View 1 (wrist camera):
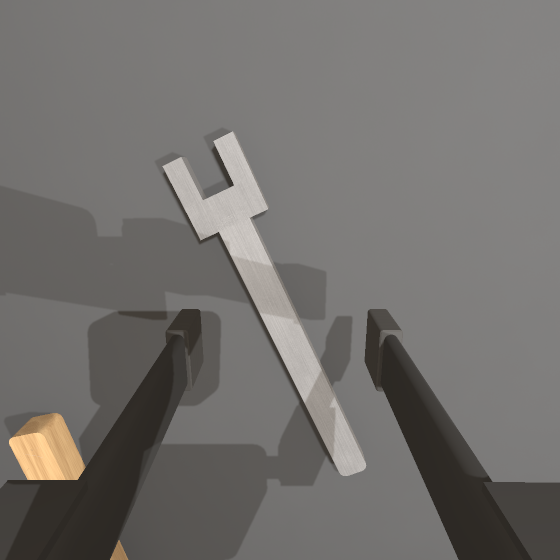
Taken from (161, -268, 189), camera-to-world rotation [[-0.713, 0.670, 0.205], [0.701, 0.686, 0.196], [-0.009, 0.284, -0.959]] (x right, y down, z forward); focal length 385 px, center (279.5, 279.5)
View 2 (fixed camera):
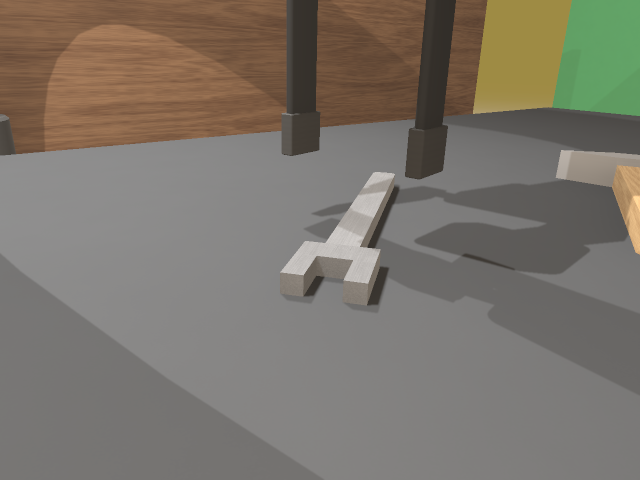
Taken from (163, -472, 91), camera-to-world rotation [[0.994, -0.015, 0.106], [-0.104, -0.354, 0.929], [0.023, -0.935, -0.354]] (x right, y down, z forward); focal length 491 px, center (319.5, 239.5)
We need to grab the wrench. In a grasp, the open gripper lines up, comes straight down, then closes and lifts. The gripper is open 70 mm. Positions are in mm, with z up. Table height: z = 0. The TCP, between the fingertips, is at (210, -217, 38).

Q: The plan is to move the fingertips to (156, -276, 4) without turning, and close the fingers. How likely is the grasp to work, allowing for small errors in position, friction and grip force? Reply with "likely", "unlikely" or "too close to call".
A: too close to call
